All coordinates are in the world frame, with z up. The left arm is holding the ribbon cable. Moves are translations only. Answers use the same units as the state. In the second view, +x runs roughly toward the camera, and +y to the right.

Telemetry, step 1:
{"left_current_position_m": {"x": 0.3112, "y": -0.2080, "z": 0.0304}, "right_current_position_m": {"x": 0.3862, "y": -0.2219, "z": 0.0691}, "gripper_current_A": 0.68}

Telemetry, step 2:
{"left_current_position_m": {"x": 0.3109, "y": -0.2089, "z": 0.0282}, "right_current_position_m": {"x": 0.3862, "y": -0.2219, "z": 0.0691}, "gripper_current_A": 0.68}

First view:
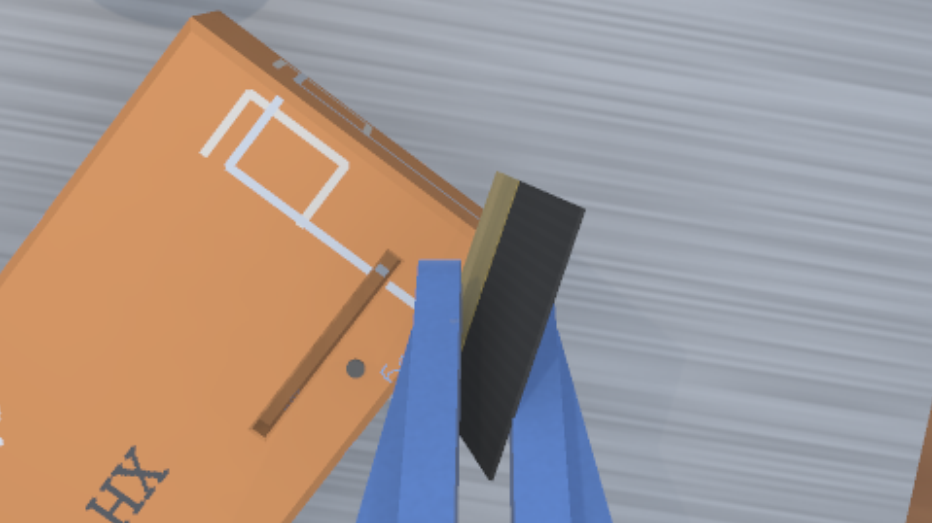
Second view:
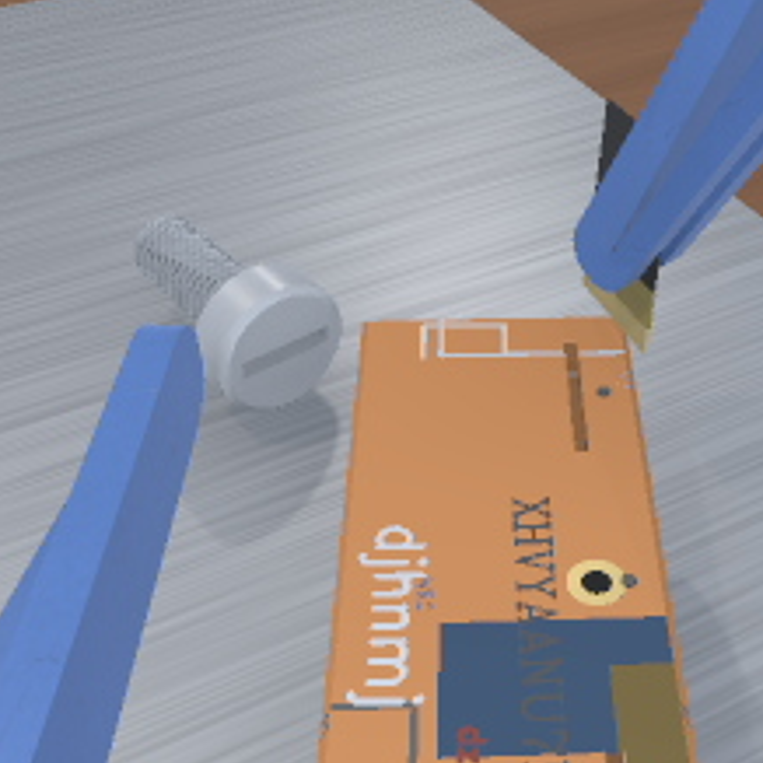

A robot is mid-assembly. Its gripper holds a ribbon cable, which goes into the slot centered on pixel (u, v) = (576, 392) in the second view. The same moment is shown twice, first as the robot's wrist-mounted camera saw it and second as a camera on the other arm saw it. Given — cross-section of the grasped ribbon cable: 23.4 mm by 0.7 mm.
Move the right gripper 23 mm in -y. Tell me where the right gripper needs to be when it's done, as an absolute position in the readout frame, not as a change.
{"x": 0.3862, "y": -0.2449, "z": 0.0691}
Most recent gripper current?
0.68 A
